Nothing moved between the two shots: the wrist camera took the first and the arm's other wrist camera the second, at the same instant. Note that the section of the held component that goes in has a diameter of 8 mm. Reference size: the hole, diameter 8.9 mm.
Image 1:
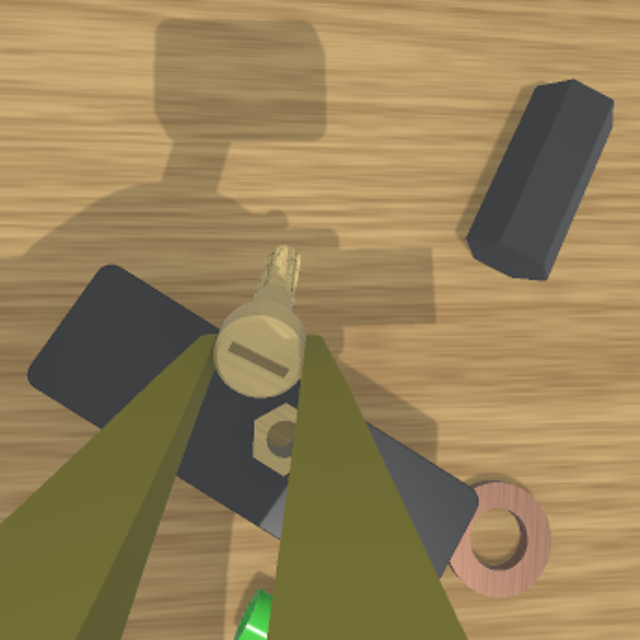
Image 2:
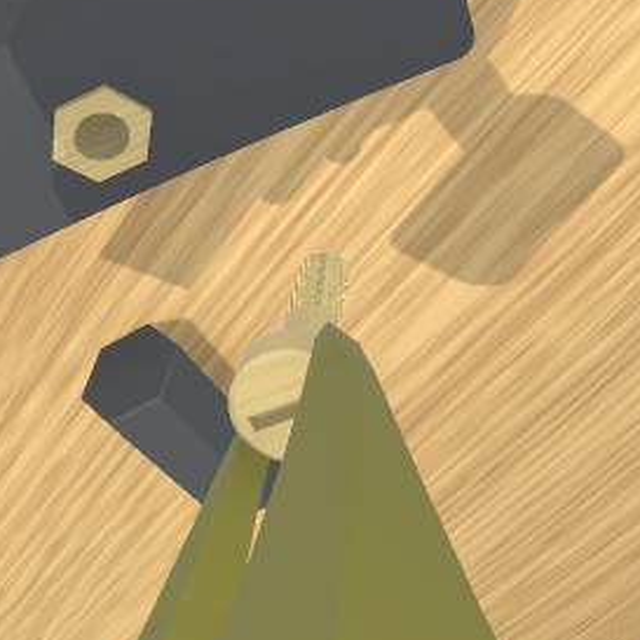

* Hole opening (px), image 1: (284, 439)
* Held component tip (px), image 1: (283, 260)
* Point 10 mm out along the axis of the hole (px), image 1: (286, 442)
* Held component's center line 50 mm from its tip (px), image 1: (259, 357)
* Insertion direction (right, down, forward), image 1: [-0.13, 0.16, 0.98]
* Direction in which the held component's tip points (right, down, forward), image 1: [0.00, -0.35, 0.94]
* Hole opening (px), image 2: (101, 137)
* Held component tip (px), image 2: (324, 271)
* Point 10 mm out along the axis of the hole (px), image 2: (105, 174)
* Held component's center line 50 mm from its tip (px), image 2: (291, 407)
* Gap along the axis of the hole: 11 mm
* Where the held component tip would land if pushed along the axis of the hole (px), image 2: (309, 230)
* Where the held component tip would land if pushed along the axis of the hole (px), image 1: (281, 268)
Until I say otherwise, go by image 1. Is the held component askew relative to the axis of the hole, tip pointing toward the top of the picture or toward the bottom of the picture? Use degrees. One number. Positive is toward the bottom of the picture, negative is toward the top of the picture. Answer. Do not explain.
-30
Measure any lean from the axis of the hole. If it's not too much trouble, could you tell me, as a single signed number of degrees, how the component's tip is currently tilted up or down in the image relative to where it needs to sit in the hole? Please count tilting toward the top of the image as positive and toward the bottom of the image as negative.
+30°
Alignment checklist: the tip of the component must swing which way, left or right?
left
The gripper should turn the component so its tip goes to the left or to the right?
So the tip goes to the left.
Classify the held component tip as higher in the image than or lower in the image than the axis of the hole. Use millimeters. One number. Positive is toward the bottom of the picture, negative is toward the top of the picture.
-42
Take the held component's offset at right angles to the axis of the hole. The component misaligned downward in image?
No
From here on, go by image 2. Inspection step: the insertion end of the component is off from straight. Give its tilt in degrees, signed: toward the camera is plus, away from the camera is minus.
-27°
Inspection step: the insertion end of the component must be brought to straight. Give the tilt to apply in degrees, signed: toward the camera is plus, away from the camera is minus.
27°
